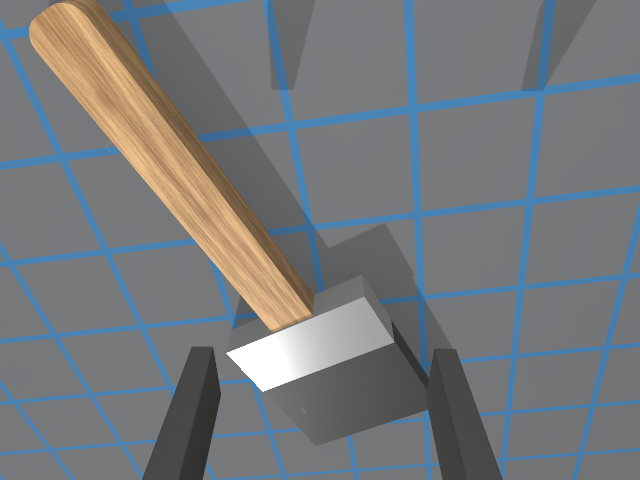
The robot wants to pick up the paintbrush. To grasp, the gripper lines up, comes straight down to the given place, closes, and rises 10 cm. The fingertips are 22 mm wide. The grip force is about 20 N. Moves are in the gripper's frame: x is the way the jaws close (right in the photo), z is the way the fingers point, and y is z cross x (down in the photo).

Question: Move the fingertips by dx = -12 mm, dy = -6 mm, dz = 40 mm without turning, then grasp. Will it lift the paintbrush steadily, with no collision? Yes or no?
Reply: Yes

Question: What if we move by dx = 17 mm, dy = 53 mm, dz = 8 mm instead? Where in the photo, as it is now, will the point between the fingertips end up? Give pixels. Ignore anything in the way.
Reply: (368, 451)

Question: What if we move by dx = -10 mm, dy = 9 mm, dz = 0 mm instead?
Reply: (290, 392)

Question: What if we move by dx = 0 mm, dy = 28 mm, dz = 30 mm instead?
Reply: (323, 362)

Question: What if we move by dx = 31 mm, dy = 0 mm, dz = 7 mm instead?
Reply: (420, 356)

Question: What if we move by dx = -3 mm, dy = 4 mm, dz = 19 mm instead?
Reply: (316, 338)

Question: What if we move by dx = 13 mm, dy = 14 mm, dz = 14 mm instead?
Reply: (360, 370)

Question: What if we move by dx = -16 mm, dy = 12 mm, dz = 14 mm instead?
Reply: (277, 363)
